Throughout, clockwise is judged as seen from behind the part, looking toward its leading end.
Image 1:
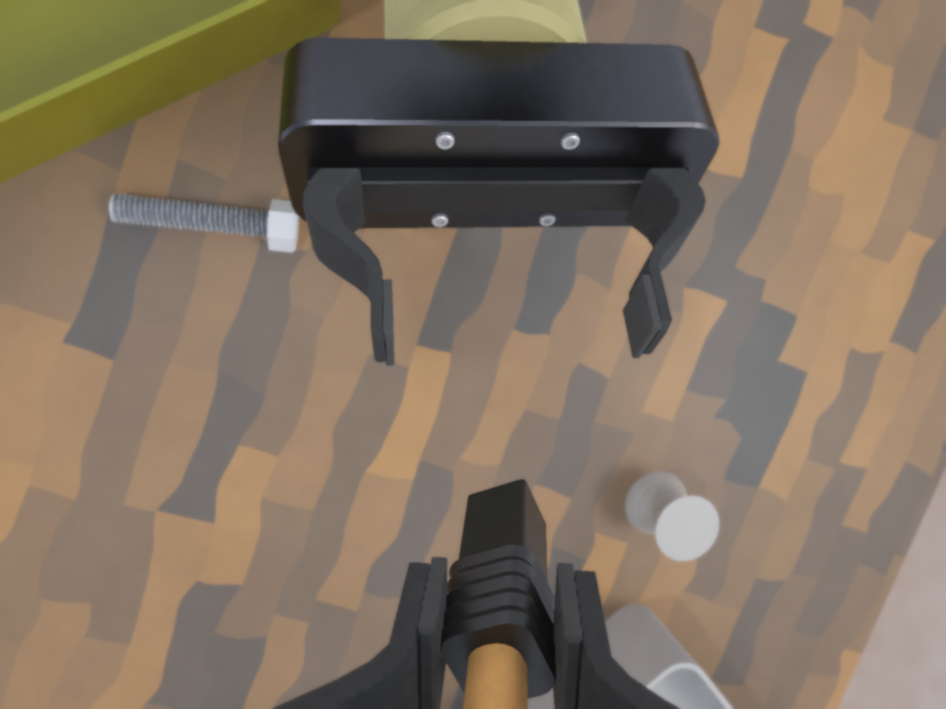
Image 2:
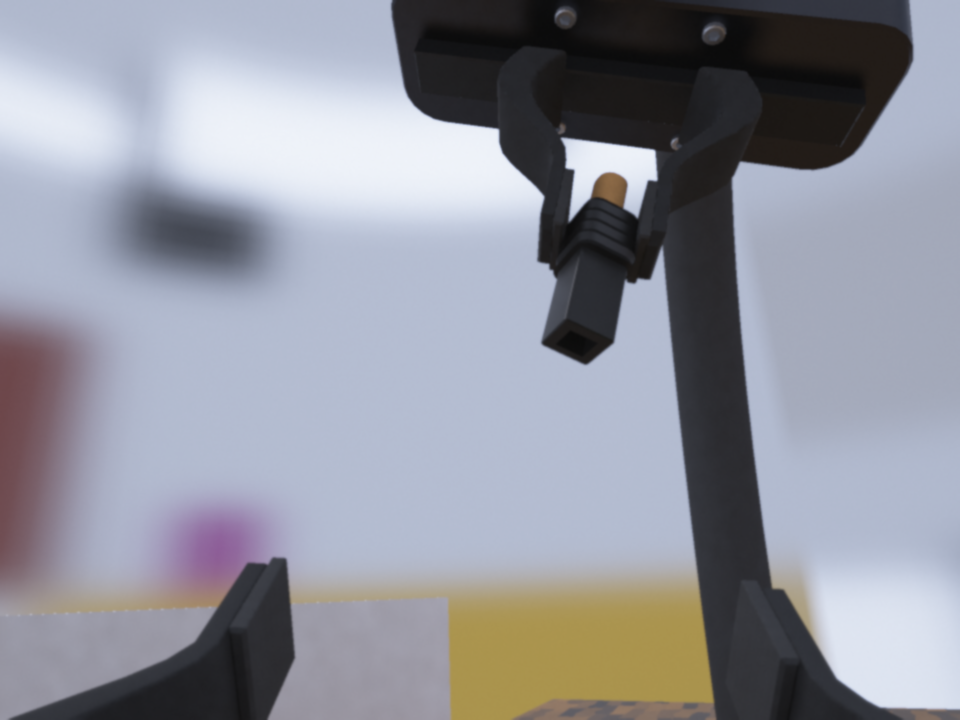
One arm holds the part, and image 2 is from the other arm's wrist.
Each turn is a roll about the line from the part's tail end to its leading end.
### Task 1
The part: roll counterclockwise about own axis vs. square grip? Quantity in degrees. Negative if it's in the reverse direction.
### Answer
+23.6
